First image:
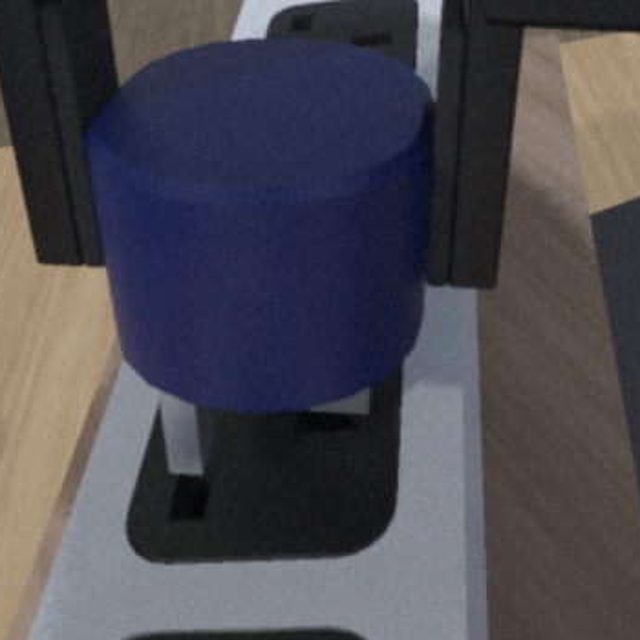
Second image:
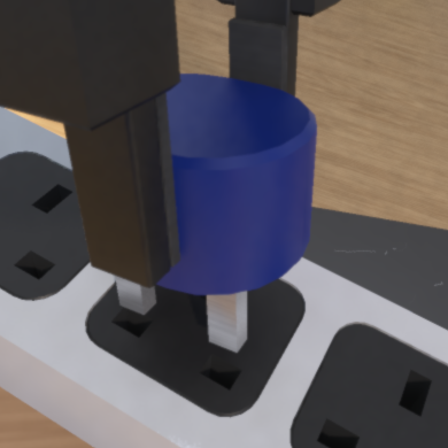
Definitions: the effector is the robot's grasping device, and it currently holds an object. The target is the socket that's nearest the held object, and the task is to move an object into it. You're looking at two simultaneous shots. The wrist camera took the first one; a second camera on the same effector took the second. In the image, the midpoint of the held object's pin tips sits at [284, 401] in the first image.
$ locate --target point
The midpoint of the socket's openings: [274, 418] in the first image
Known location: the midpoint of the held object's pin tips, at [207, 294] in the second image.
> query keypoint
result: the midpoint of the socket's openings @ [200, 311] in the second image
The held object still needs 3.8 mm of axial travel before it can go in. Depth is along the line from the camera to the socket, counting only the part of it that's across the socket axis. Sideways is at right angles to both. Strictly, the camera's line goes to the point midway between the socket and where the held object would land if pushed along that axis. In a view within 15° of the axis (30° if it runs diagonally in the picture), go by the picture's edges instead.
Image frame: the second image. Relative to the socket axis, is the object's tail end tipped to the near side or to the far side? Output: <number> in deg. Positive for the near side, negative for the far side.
-15
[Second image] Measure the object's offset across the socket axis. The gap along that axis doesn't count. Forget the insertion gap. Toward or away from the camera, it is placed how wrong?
Too far away from the camera
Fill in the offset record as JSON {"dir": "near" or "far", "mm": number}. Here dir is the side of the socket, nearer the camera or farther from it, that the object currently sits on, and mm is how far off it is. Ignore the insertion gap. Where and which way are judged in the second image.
{"dir": "far", "mm": 2}
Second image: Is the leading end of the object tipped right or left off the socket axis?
right
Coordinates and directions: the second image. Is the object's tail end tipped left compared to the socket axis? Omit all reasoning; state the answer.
yes
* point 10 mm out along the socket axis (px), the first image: [255, 374]
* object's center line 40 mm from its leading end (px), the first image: [271, 130]
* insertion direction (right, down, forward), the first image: [0.14, 0.73, 0.67]
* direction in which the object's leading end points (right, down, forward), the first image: [-0.04, 0.86, 0.51]
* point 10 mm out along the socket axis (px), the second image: [203, 286]
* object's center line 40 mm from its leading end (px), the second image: [197, 128]
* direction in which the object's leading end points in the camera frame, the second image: [-0.04, 0.86, 0.51]
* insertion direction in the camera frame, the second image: [-0.16, 0.70, 0.70]
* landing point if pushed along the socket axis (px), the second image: [206, 303]
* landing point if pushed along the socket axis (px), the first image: [290, 417]
